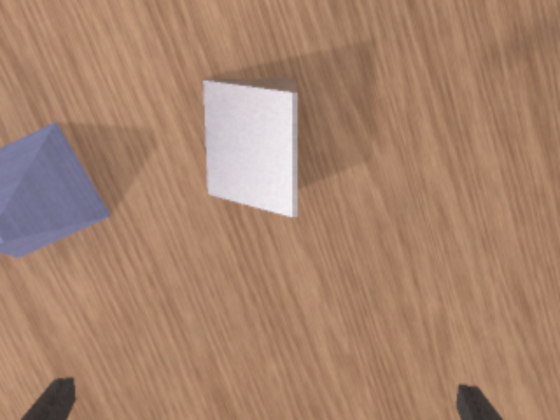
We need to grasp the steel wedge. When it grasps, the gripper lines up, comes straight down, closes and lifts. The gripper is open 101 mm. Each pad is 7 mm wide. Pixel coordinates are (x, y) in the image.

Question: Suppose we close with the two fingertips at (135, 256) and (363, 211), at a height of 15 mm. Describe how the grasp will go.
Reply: The fingers miss it, and close on air.
